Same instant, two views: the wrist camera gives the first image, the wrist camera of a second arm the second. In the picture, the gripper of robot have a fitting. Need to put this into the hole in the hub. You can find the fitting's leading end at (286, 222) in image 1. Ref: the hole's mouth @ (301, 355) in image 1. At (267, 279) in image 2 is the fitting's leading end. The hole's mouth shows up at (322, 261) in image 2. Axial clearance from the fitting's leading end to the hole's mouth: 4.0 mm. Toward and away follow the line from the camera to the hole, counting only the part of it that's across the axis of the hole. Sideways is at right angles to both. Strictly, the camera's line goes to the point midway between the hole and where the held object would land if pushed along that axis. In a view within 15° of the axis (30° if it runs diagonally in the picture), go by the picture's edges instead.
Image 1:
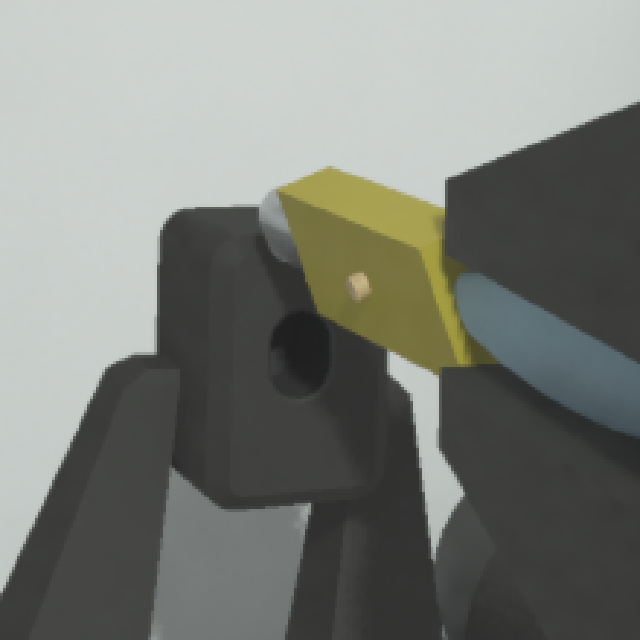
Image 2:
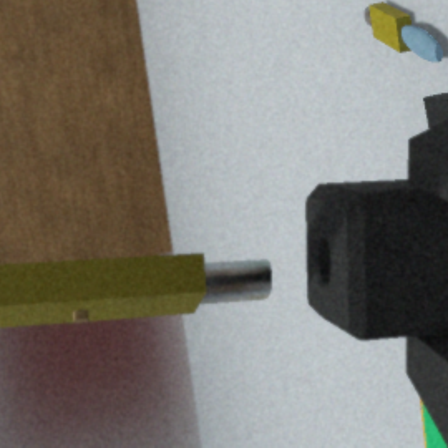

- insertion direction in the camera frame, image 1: [-0.42, -0.01, 0.91]
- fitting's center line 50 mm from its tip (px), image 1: (576, 352)
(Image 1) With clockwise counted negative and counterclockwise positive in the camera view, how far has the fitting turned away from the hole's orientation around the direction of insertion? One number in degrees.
+21.3°
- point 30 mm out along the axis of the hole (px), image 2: (46, 280)
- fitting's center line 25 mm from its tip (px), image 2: (50, 293)
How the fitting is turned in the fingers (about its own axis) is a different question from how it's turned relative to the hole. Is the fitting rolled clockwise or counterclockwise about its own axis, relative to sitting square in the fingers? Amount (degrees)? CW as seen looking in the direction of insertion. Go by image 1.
counterclockwise, 21.3 degrees
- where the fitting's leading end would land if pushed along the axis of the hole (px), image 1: (269, 214)
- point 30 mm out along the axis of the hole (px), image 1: (450, 445)
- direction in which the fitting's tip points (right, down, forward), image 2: [0.95, 0.02, 0.32]
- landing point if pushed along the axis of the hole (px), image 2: (300, 276)
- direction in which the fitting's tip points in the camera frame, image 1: [-0.43, -0.01, 0.90]
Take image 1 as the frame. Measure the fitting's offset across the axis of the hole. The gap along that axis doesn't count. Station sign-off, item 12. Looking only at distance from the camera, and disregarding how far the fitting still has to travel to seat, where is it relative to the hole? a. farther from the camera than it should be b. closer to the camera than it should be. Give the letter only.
b
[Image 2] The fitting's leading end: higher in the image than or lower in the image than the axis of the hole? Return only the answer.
lower
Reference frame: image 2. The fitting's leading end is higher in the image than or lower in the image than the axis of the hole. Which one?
lower
